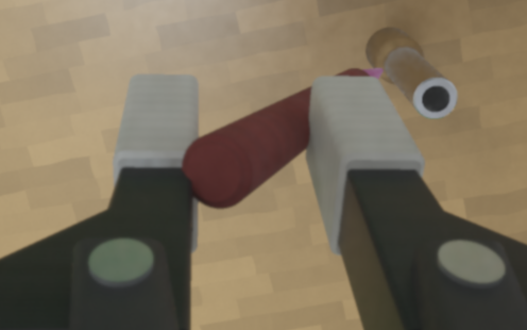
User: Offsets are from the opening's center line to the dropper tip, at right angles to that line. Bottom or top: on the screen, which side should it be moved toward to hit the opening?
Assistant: bottom
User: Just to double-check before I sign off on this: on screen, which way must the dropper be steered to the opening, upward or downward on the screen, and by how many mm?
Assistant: Downward, 8.0 mm
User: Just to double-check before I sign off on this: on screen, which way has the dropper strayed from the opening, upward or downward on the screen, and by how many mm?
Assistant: Upward, 8.0 mm
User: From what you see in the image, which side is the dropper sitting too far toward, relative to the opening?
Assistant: The left
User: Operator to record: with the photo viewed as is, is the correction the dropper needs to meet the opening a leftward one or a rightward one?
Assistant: Rightward
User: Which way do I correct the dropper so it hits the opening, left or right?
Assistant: right
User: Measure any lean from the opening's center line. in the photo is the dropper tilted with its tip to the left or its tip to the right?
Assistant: right
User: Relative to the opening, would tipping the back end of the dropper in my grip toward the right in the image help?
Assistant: Yes
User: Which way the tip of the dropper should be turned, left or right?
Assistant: It should be turned to the left.
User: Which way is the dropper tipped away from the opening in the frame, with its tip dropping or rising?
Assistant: dropping
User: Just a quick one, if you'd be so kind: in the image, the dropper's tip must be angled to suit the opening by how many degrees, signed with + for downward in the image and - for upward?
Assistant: -8°
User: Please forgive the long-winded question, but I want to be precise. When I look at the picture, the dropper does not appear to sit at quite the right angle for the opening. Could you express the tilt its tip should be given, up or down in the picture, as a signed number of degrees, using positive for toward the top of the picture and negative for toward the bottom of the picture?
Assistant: +8°
